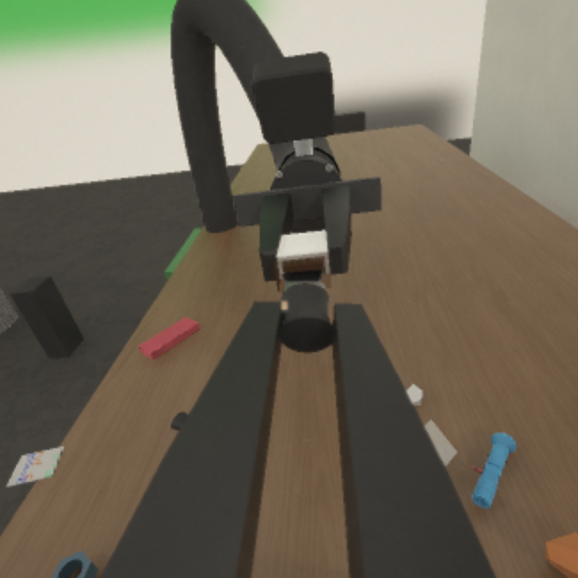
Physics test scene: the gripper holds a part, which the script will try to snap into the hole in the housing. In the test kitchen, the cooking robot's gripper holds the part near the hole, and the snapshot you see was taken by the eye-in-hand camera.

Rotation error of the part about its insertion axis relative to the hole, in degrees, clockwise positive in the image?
+8
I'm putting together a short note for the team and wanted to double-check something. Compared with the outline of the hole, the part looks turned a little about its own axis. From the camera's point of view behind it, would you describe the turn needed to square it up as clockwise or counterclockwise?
Counterclockwise
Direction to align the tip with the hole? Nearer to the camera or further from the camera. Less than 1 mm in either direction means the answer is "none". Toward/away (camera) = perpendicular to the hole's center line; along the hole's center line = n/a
Further
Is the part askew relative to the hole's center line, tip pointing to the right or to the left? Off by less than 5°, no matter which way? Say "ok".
ok
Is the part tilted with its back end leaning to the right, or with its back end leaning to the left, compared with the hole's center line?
Right
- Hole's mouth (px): [302, 277]
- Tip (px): [304, 286]
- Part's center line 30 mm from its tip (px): [307, 327]
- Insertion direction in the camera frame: [0.03, -0.45, 0.89]
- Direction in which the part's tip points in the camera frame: [-0.02, -0.45, 0.89]
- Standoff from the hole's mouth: 11.7 mm
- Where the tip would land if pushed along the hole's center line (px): [305, 273]
